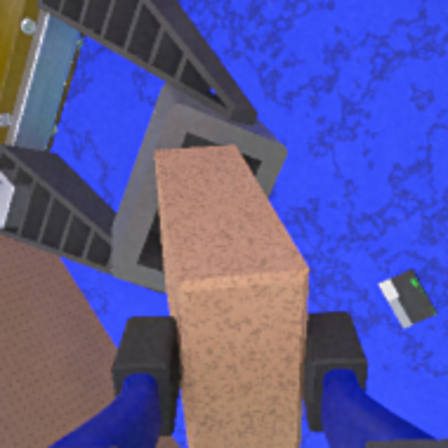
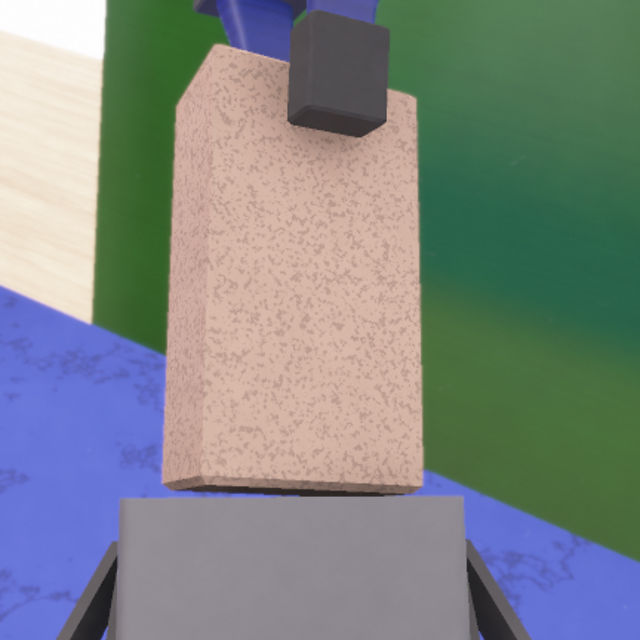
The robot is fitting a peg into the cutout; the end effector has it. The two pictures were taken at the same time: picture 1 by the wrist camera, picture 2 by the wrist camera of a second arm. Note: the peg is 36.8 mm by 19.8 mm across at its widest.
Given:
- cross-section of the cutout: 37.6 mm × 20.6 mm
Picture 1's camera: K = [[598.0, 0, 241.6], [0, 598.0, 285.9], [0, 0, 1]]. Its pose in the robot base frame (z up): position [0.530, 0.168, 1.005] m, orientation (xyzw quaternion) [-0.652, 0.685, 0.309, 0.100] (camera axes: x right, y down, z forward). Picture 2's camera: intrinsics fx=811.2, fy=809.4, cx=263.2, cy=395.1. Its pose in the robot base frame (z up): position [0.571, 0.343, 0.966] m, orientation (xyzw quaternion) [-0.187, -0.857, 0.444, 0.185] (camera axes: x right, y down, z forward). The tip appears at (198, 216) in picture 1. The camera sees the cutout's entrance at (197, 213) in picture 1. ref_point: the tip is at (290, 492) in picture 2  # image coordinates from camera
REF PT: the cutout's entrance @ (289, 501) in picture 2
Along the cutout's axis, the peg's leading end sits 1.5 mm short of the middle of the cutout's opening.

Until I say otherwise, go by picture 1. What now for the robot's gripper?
Turn the peg 24.5° clockwise, as seen from its back end. Then guide it straight in.
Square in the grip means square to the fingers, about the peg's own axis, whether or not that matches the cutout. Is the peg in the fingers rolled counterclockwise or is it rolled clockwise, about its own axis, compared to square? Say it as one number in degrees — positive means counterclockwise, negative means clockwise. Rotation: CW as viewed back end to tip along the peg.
-0.3
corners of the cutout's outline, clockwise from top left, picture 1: (186, 131), (262, 161), (207, 285), (136, 264)
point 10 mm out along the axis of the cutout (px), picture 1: (202, 228)
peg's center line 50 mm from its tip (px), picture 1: (228, 317)
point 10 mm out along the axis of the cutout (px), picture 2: (288, 439)
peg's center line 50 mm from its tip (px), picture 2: (293, 198)
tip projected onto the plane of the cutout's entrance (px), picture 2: (290, 501)
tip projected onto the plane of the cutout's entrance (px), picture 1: (197, 214)
